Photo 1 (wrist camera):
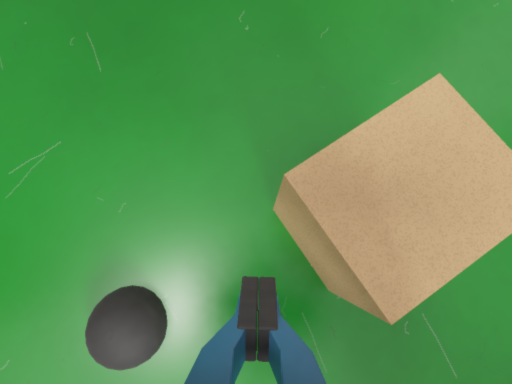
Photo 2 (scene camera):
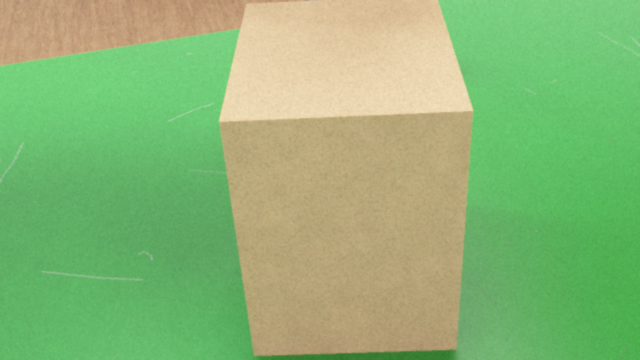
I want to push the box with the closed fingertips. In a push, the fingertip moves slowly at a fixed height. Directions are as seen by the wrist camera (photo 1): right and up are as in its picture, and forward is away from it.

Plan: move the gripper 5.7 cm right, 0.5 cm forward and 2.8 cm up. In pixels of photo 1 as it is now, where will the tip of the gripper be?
(388, 224)

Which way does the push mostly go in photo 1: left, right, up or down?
right

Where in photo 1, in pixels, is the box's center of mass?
(372, 205)

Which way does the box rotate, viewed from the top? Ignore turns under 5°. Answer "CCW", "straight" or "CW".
CCW
